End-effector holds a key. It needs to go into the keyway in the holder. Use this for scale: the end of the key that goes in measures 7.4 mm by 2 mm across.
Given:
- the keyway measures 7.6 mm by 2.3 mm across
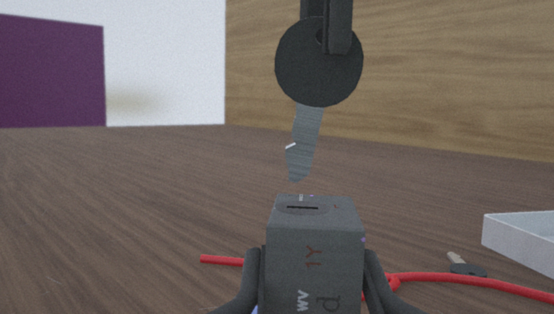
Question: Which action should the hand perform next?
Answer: Tilt the key's back end 10° left and 12° away from the camera, pivoting on its leading end. Move the key 2.7 mm right and 8.5 mm toward the camera. Then push it straight in.
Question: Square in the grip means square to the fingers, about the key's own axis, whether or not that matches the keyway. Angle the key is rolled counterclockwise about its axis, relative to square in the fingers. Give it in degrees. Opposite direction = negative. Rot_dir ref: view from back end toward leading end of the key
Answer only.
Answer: -31
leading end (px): (292, 180)
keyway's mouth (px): (302, 207)
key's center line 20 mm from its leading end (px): (308, 106)
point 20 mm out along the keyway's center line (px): (305, 124)
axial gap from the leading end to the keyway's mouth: 4.9 mm
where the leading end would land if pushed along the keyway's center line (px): (292, 198)
